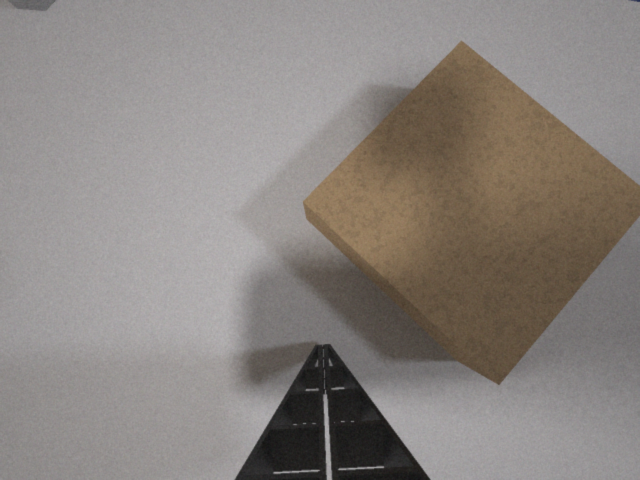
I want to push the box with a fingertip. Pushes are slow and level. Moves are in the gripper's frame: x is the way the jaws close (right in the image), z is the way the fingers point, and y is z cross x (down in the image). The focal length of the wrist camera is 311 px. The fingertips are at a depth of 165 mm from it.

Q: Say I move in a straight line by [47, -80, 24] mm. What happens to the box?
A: It slides, and turns clockwise by about 20° (seen from above).

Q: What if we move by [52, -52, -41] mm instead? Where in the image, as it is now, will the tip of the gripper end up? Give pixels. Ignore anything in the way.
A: [459, 267]

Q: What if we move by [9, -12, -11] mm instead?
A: [341, 338]

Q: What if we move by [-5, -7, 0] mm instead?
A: [313, 338]

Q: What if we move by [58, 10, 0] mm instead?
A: [431, 361]
